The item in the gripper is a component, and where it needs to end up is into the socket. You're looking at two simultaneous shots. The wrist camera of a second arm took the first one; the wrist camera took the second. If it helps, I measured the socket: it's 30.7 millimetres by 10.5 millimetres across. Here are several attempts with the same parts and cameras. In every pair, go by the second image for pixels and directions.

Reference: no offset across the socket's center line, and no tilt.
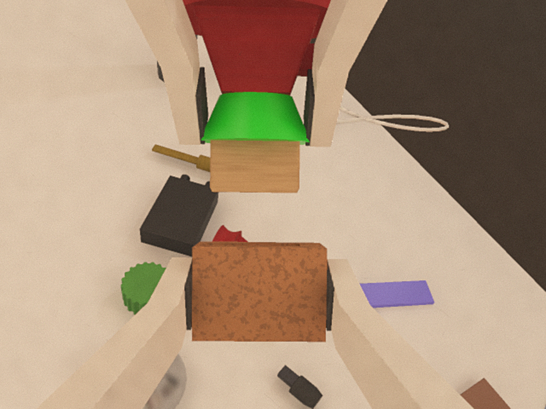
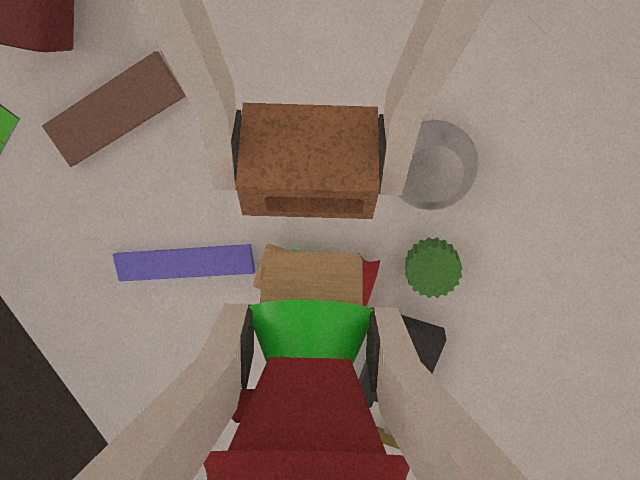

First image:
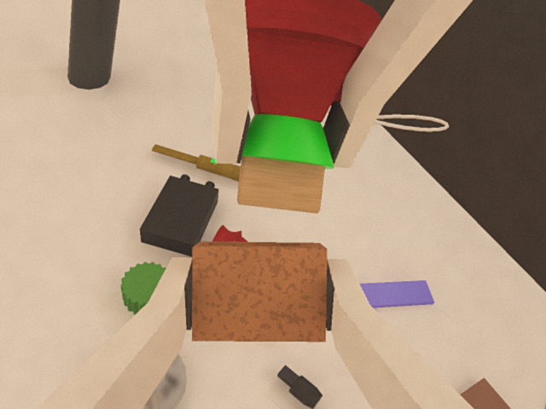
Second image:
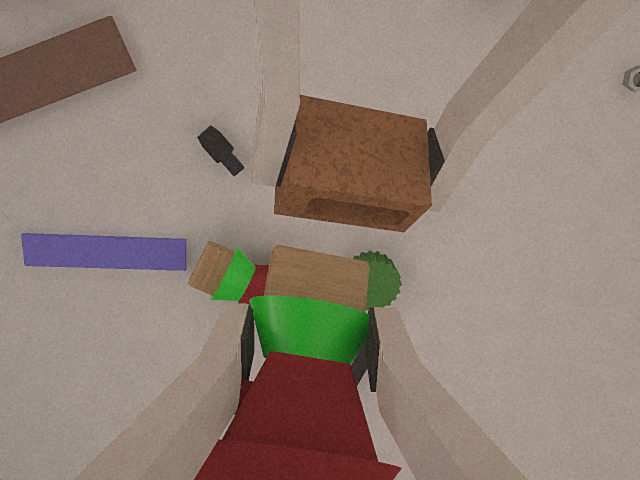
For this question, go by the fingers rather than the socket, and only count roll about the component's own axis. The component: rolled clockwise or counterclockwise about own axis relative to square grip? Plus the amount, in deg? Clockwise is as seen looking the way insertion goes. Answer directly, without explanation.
9.6° clockwise
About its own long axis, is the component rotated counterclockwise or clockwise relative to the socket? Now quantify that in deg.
5.5° counterclockwise
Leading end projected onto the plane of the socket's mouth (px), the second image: [320, 222]

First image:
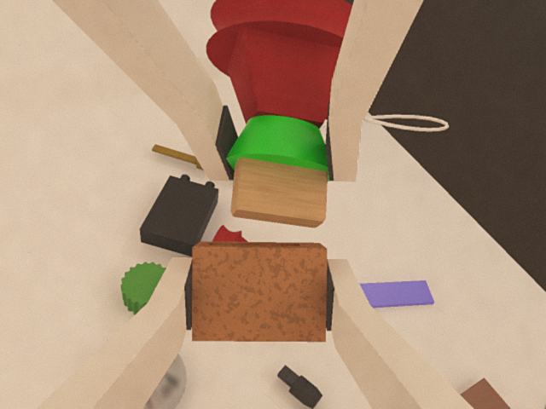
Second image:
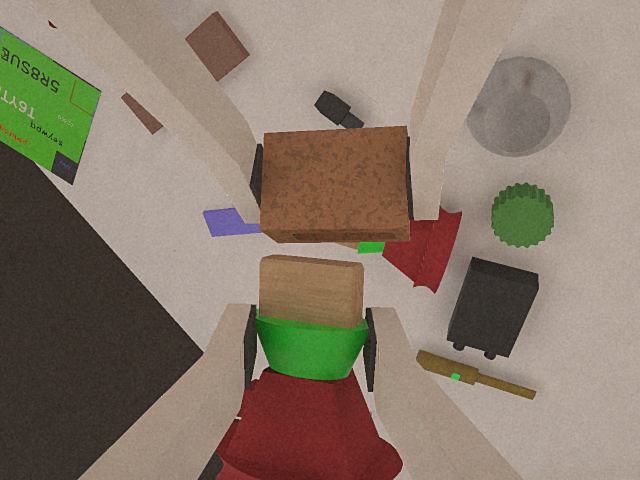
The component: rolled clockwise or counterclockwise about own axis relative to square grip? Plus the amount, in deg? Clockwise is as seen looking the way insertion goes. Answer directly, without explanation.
24.1° counterclockwise
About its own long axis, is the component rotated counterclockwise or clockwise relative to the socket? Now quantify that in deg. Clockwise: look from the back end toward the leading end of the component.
11.9° counterclockwise
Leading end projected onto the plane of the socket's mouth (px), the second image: [312, 229]
